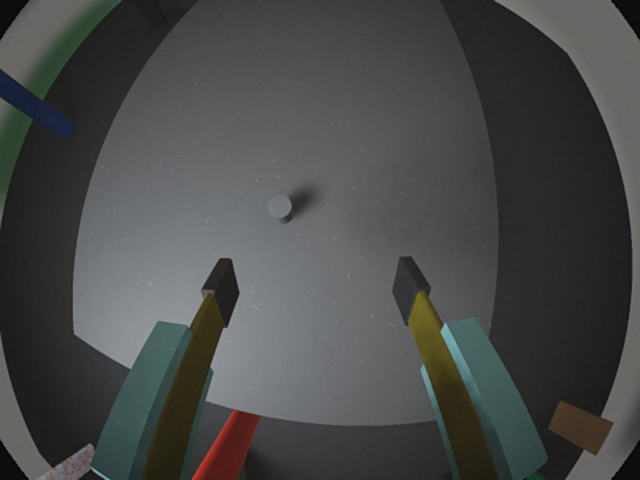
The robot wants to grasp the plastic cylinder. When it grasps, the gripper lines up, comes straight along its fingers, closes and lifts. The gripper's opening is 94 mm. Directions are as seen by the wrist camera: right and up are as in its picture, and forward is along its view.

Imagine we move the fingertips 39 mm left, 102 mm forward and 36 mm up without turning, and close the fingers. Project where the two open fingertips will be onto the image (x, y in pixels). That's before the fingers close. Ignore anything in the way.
(234, 226) and (325, 224)

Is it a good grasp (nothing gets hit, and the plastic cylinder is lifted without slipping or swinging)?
No

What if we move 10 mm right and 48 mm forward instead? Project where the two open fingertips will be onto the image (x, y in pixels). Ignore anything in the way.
(270, 267) and (388, 266)

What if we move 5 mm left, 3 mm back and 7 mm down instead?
(227, 289) and (387, 288)
